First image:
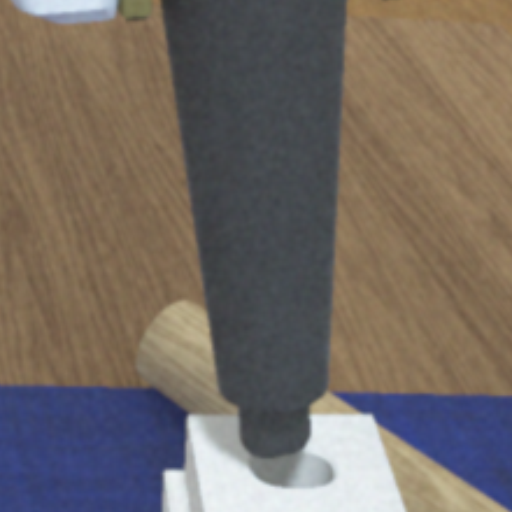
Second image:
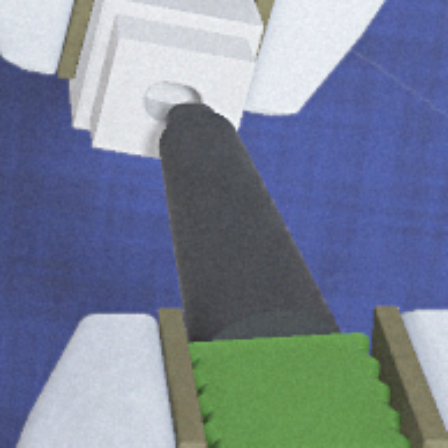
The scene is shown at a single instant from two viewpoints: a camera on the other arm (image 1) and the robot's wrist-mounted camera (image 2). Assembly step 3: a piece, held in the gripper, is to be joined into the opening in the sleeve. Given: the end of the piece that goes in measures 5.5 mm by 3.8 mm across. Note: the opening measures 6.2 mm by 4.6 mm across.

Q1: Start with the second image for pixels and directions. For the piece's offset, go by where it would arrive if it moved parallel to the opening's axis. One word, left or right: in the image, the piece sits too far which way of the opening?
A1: right
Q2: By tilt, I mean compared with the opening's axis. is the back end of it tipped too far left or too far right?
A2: right
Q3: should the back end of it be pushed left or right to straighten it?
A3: left
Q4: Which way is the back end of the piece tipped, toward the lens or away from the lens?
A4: Away from the lens
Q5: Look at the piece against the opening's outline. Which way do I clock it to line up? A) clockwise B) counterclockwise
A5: A
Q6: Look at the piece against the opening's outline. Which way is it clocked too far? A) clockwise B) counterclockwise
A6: B
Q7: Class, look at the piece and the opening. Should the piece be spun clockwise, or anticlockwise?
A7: clockwise
